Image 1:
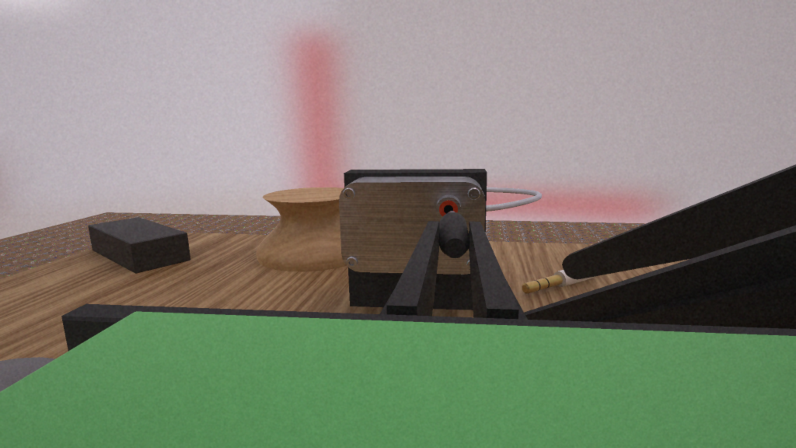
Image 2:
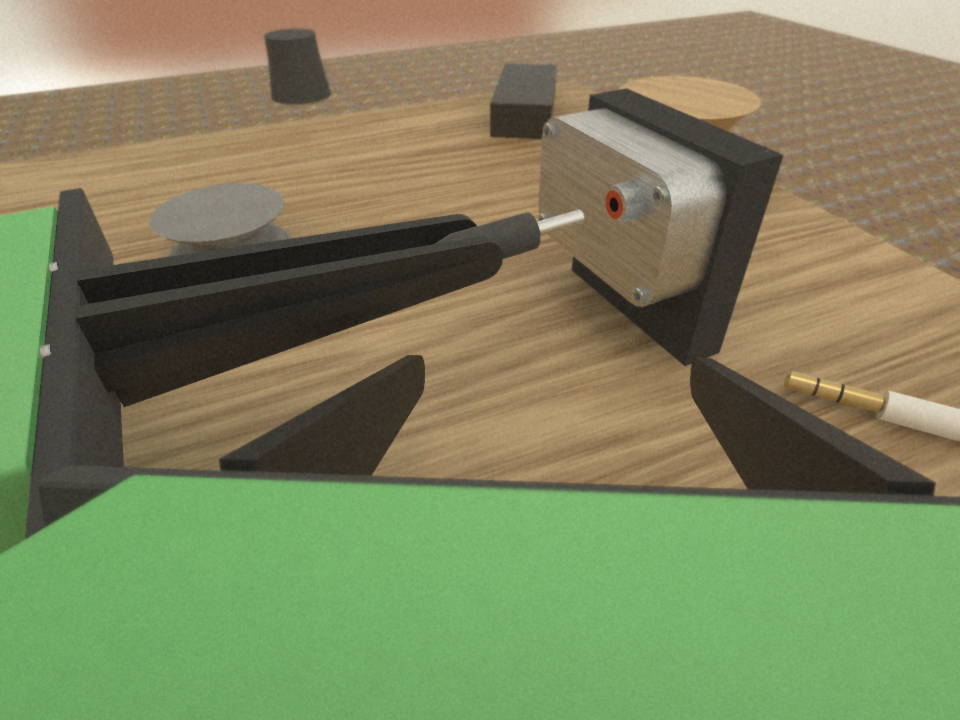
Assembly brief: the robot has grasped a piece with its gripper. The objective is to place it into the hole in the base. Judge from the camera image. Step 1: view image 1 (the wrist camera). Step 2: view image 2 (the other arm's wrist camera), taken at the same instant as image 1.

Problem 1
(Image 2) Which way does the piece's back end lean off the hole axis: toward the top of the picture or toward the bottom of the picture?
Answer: Down
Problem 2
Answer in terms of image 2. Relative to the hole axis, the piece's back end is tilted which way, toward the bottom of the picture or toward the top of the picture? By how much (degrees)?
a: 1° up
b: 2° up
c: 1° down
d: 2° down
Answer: d
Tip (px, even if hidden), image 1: (451, 215)
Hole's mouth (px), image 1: (448, 209)
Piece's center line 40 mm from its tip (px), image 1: (454, 240)
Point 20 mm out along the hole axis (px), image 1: (448, 218)
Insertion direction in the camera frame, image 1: [0.12, -0.23, 0.97]
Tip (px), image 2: (581, 215)
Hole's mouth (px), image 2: (614, 204)
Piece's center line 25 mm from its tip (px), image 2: (509, 237)
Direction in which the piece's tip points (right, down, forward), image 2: [0.88, -0.33, 0.34]
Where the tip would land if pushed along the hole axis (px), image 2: (617, 206)
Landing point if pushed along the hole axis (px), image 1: (451, 209)
